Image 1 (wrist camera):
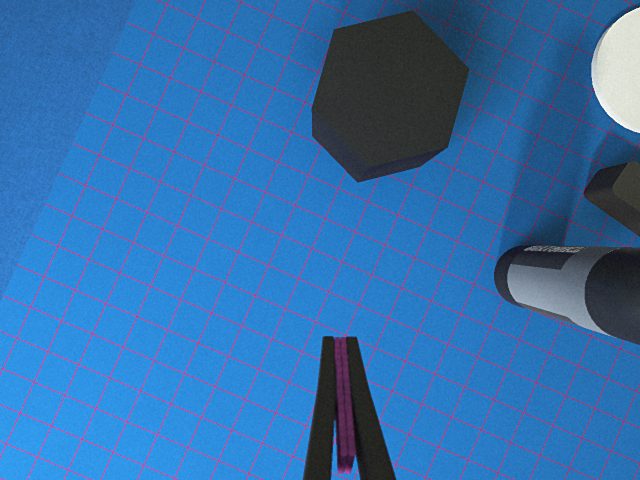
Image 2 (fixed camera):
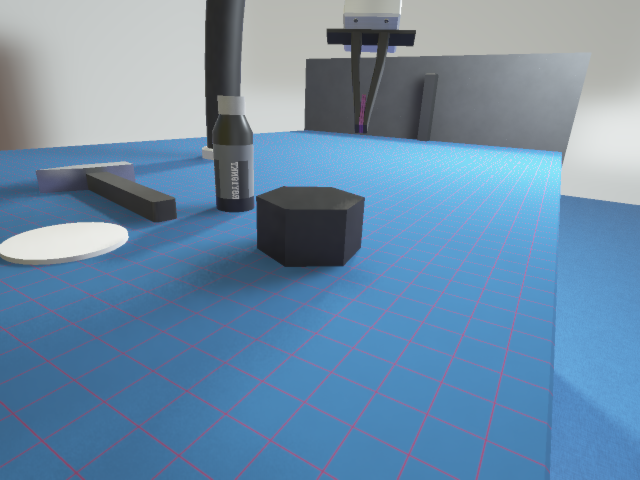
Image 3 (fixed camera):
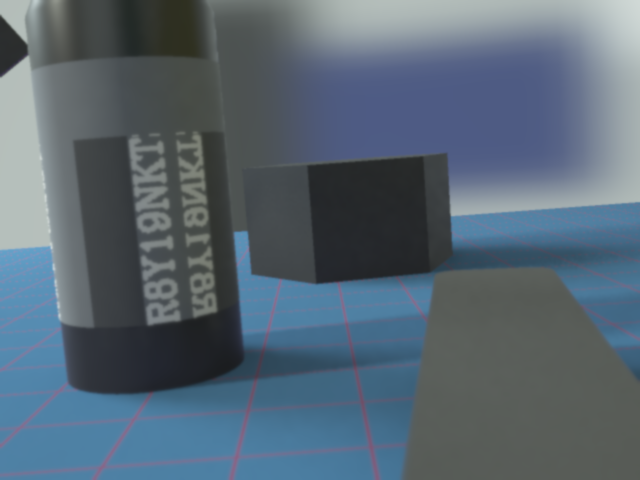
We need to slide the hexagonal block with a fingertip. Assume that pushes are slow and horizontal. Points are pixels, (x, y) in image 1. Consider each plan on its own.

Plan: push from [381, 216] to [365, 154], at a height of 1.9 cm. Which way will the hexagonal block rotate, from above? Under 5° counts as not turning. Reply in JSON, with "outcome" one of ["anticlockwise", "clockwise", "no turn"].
{"outcome": "clockwise"}

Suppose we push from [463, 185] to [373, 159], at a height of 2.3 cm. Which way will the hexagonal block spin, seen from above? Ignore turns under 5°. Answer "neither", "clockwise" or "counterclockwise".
clockwise

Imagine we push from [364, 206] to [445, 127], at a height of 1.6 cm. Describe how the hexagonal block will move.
It slides, and turns counterclockwise by about 25° (seen from above).

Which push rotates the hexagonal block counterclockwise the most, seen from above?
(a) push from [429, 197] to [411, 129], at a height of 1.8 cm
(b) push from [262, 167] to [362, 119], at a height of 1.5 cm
(a)

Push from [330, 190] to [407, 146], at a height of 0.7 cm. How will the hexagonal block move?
It slides, and turns counterclockwise by about 40° (seen from above).

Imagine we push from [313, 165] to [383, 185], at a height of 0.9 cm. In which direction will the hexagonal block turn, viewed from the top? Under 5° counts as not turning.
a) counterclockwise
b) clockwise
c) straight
a

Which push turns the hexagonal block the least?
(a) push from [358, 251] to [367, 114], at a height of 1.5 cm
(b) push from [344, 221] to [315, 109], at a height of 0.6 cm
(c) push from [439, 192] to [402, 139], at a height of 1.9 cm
(c)

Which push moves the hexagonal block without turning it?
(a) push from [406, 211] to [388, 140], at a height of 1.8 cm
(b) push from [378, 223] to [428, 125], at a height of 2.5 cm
(a)
